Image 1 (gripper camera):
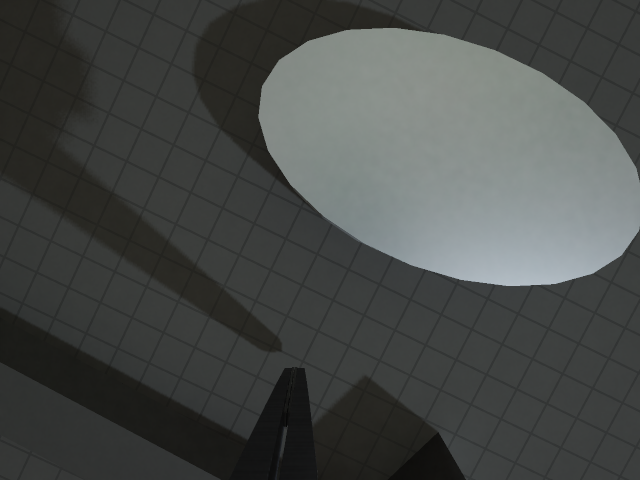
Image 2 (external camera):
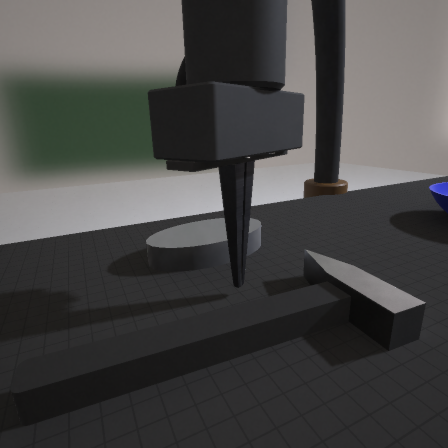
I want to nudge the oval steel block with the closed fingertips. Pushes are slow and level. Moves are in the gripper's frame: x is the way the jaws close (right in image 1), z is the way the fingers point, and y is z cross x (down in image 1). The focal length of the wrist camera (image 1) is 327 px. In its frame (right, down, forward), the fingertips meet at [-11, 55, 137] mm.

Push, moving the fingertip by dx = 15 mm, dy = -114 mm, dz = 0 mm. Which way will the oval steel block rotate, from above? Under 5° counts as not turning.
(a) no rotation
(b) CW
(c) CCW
b
